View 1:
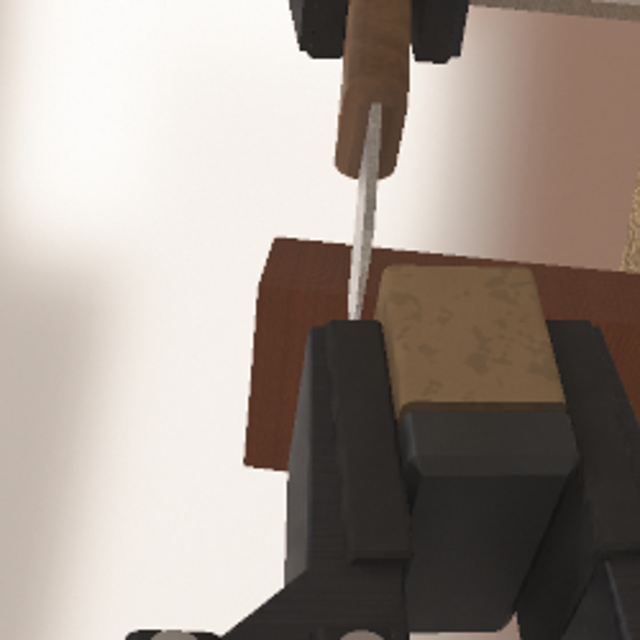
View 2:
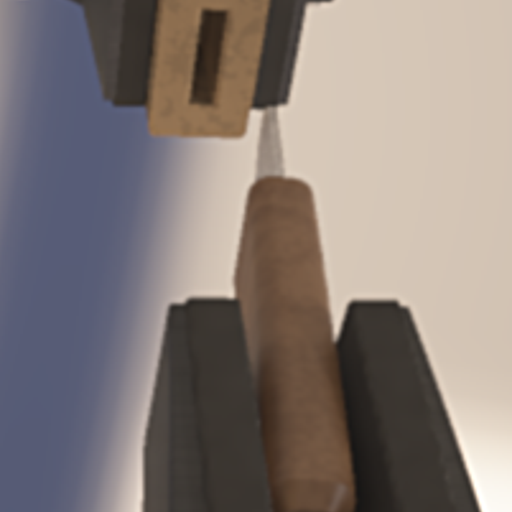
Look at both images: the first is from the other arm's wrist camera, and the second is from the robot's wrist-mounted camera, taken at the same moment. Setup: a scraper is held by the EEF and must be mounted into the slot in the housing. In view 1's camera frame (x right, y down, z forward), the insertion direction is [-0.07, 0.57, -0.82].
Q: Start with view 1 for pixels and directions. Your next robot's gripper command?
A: Swing the scraper's tail end 9 degrees to the left and 8 degrees further from the camera, pivoting on its leading end. Move the scraper 8.7 mm to the right and 2.6 mm nearer to the camera. Then push it straight in.

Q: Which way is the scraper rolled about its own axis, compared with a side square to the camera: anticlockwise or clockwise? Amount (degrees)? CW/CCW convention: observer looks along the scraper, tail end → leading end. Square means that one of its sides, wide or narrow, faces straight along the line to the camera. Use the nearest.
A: anticlockwise, 4 degrees
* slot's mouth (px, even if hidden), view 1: x=436, y=365
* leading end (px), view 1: x=356, y=320
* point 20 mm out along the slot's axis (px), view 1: x=416, y=249
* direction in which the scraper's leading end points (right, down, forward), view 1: [-0.20, 0.69, -0.69]
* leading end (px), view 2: x=262, y=129
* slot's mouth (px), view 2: x=208, y=61
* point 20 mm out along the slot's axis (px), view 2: x=224, y=137
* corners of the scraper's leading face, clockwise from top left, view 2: x=262, y=114, x=266, y=115, x=262, y=144, x=257, y=144
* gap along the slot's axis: 11.7 mm
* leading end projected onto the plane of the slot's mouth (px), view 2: x=251, y=86
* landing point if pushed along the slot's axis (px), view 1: x=363, y=391
